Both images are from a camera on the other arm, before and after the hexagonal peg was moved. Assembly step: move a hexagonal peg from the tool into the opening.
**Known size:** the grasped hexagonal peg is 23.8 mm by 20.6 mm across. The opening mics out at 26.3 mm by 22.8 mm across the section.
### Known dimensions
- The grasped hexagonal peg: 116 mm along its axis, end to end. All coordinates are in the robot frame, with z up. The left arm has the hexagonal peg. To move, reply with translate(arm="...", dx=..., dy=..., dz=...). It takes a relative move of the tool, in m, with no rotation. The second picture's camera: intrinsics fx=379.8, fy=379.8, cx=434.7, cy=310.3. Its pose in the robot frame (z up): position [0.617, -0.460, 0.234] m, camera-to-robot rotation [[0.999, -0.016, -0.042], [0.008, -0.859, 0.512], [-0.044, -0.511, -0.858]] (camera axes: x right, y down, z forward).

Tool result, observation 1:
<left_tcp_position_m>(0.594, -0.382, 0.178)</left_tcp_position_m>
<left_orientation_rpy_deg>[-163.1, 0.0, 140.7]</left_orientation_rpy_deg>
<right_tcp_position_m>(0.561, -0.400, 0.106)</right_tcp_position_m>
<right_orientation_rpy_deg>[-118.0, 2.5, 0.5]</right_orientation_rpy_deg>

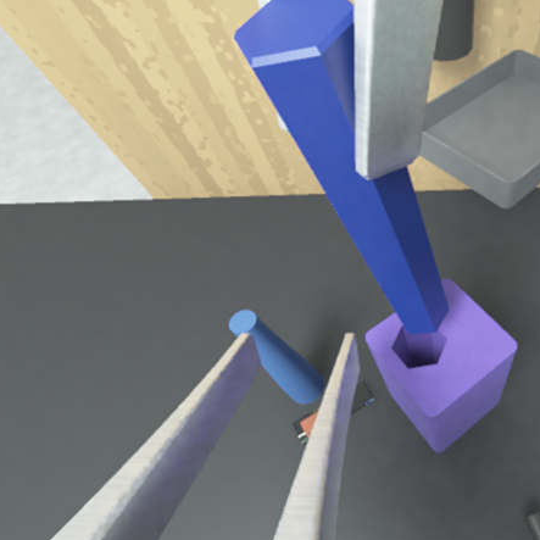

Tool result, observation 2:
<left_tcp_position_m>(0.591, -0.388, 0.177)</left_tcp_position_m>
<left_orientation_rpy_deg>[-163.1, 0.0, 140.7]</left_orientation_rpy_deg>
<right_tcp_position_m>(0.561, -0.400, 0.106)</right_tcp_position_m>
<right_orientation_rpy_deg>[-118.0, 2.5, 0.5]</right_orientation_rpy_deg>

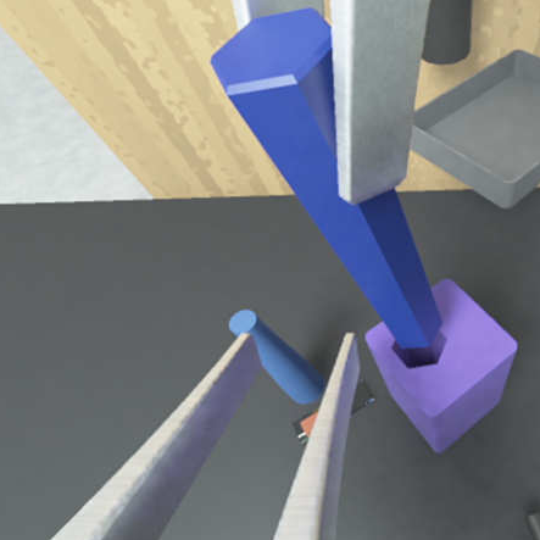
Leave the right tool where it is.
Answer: translate(arm="right", dx=0.000, dy=0.000, dz=0.000)
